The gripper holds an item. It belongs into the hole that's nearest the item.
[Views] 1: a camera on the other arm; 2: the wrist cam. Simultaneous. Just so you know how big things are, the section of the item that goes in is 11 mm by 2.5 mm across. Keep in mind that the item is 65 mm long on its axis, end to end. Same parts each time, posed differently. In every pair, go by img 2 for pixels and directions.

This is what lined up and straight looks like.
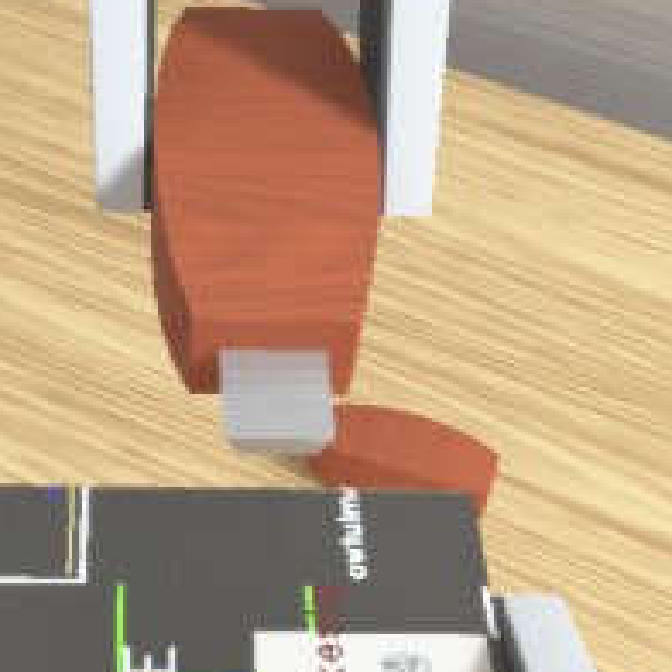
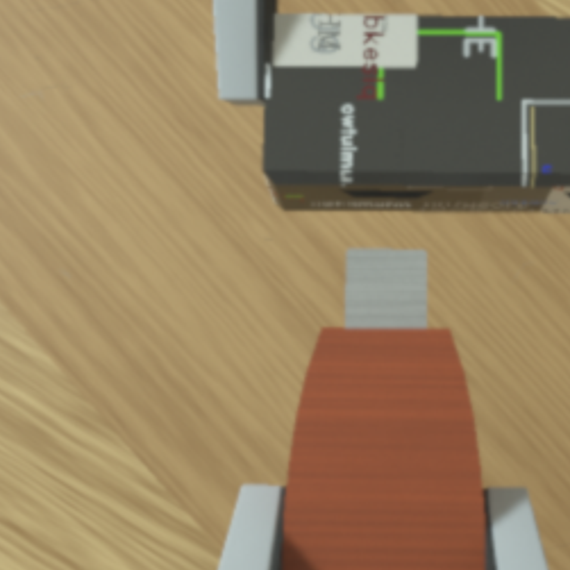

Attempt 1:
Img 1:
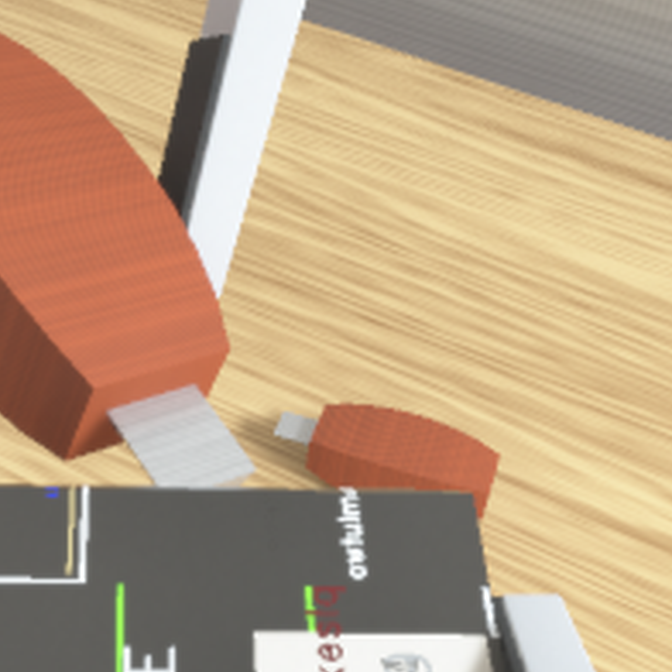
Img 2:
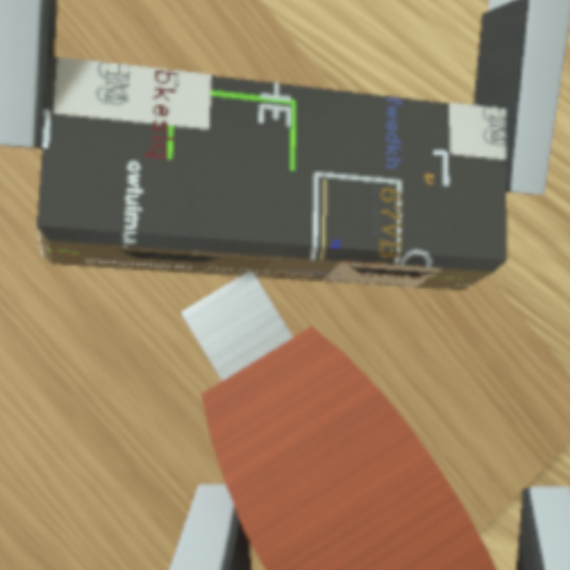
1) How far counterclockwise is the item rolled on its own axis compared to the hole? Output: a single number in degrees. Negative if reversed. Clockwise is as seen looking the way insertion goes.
16

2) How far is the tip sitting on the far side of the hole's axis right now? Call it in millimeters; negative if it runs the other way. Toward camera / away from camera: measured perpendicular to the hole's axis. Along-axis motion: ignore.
2.8
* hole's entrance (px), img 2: [170, 257]
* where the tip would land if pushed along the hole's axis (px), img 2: [218, 264]

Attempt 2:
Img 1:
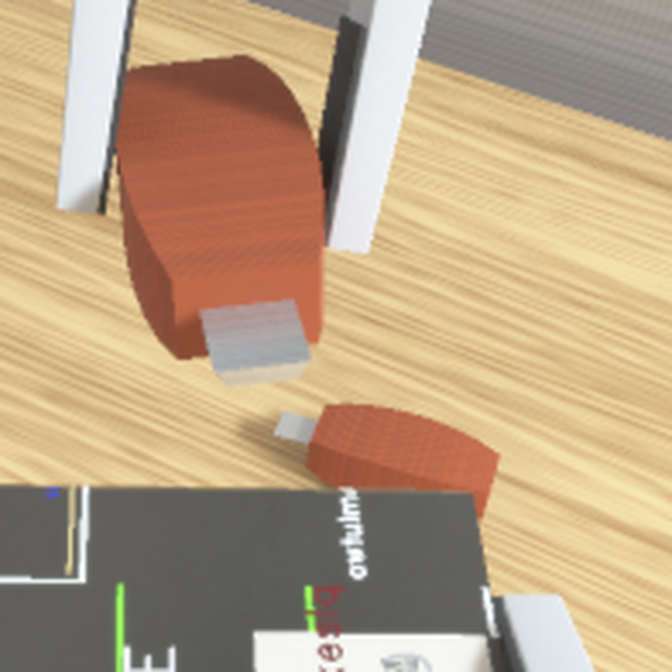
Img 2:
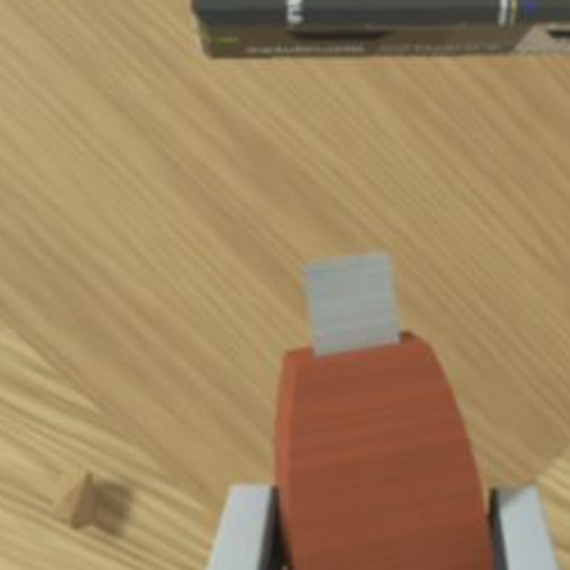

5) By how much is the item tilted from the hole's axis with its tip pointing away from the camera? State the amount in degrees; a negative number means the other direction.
-11

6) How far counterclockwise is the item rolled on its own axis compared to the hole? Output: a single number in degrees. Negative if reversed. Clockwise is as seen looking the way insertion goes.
-5

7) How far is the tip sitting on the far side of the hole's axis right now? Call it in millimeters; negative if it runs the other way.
8.7
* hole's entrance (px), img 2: [339, 36]
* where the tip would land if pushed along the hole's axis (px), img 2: [334, 57]
